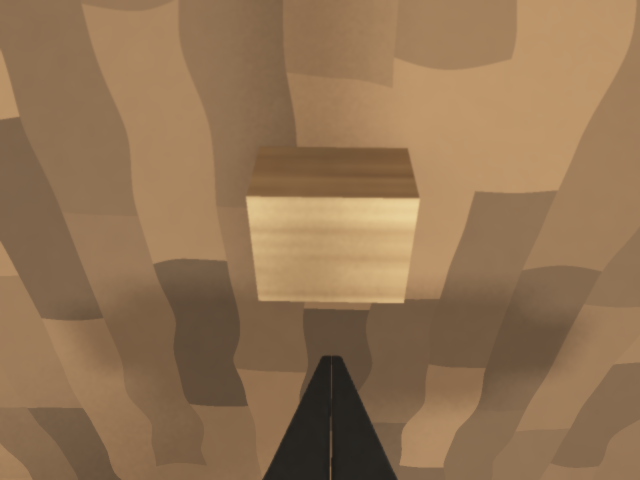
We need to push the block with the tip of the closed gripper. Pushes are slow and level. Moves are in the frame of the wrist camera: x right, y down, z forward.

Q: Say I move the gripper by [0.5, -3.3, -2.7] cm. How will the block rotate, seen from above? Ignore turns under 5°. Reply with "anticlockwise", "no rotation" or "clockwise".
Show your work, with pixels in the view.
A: The push goes from [331, 363] to [358, 228].
In the view, it goes mostly up.
The center of mass is at [332, 225]. Projected to the push's height, it's at [331, 233].
The push's line passes right of the center of mass.
Pushing up, right of the center of mass, turns it counterclockwise.
Answer: anticlockwise
